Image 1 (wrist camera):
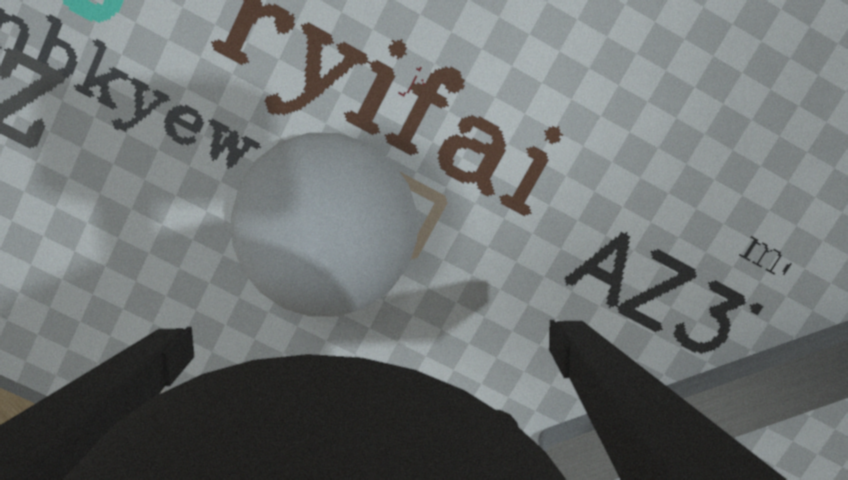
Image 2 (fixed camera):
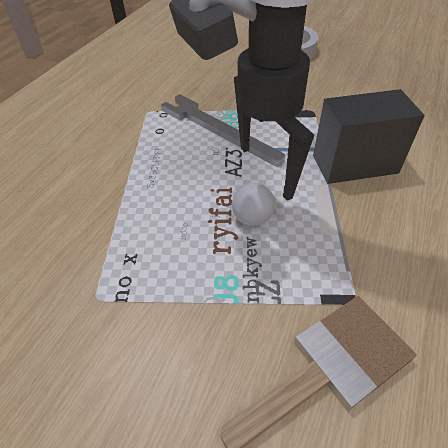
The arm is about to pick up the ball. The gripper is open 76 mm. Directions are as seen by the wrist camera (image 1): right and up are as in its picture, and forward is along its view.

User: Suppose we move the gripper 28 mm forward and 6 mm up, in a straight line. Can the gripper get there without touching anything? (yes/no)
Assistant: yes

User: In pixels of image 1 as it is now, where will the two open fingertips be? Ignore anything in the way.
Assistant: [229, 301] and [527, 295]

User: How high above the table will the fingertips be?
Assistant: 19 mm

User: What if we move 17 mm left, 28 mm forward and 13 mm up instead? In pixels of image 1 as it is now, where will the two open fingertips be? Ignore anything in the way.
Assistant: [162, 275] and [461, 269]

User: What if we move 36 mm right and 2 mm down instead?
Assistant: [364, 352] and [718, 345]

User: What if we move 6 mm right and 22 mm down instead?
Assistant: [219, 445] and [574, 438]

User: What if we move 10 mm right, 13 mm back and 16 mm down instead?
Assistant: [223, 433] and [613, 425]

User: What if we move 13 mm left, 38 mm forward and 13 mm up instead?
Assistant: [193, 274] and [475, 268]
